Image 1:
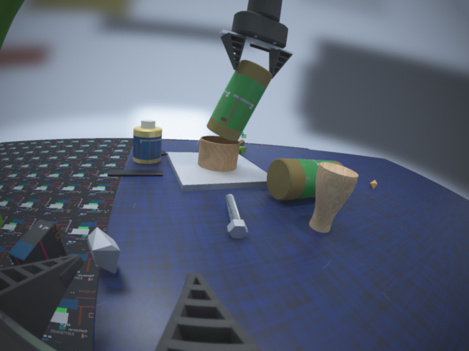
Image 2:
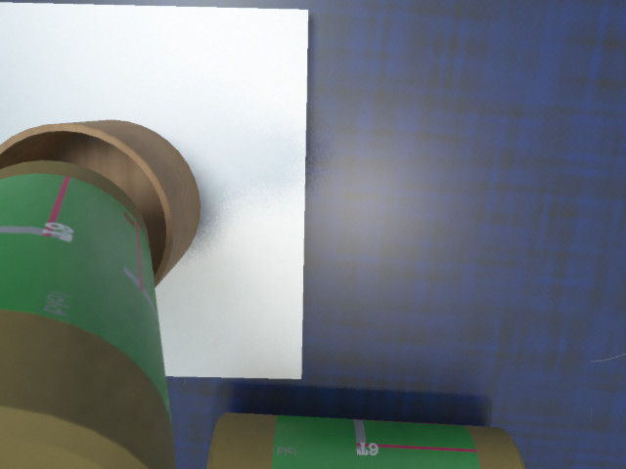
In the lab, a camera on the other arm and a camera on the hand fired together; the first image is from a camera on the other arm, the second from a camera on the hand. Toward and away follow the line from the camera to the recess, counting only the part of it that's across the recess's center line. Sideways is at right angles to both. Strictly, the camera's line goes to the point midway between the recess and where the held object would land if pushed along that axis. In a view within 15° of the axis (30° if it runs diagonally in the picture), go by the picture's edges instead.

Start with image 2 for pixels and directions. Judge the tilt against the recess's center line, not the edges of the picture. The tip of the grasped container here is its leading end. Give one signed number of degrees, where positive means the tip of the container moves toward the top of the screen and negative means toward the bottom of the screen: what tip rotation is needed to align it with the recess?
-15
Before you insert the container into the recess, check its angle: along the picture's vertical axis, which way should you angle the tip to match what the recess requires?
Down
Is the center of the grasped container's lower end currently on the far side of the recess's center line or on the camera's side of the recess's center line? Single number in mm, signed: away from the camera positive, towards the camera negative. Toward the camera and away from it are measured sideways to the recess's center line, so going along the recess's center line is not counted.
3.1
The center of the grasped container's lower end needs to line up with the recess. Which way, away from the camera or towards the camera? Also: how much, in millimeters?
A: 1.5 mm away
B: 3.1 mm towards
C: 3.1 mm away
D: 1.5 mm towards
B
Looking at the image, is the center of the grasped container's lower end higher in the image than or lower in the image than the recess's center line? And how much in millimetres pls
lower, 3.3 mm
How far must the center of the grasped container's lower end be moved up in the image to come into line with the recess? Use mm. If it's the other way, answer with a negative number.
3.3
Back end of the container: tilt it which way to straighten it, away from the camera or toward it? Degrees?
Away from the camera, 13°
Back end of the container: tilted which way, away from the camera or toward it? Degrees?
Toward the camera, 13°
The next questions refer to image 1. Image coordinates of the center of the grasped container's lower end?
(221, 134)
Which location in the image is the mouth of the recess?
(220, 139)
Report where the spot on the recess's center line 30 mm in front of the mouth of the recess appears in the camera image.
(222, 121)
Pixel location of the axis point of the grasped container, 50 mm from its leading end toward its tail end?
(236, 105)
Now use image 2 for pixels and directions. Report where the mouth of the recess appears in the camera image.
(70, 227)
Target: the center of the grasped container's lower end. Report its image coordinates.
(54, 248)
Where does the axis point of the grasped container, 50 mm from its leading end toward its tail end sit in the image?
(29, 329)
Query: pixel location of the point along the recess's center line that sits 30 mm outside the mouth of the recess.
(22, 251)
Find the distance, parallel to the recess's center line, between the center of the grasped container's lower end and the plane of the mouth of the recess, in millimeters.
9.9 mm
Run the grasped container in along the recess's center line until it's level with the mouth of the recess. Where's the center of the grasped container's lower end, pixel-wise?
(68, 240)
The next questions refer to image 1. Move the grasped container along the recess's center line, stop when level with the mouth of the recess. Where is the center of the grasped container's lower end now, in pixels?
(220, 140)
